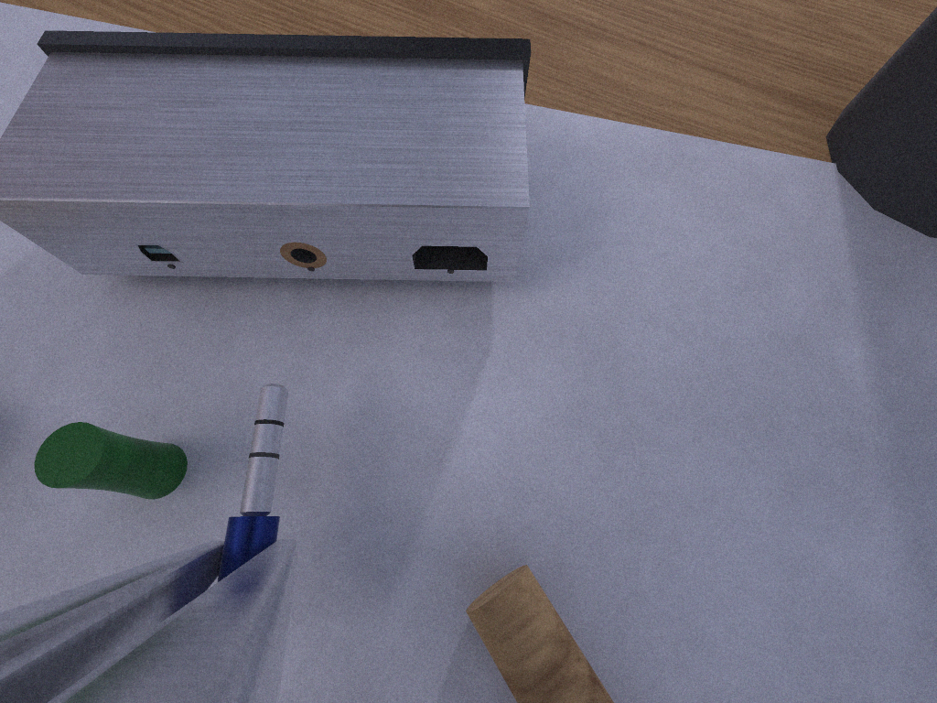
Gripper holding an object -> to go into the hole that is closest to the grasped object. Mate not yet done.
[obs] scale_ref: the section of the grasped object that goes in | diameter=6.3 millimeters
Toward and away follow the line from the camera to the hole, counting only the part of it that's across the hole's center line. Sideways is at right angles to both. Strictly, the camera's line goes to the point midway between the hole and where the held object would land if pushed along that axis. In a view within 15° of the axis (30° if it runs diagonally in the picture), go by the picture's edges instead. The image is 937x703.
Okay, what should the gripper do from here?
Tilt the object's tail end 2° left, pivoting on its leading end. Shift the object 0.7 mm right and 1.4 mm to the far side. Then guide it straight in.
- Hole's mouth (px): [303, 255]
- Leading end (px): [275, 386]
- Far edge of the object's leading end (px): [274, 389]
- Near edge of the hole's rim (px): [305, 249]
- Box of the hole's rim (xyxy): [290, 248, 316, 262]
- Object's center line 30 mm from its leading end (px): [254, 516]
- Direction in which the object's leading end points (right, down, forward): [-0.02, -0.92, 0.38]
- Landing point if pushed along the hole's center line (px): [301, 252]
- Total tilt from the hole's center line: 2°
